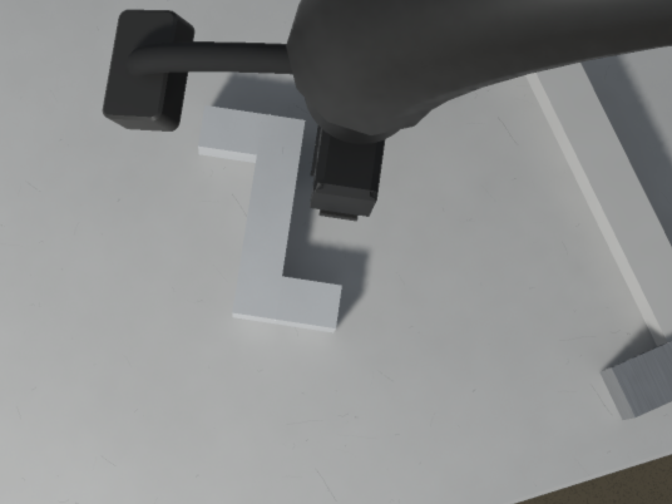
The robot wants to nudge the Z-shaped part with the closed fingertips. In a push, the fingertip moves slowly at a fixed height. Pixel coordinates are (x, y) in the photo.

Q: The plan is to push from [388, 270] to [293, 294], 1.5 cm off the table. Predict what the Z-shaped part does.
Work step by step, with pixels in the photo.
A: In the photo, it goes mostly left.
The center of mass is at [268, 218].
The push's line passes below the center of mass.
Pushing left, below the center of mass, turns it clockwise.
Answer: It slides, and turns clockwise by about 20° (seen from above).
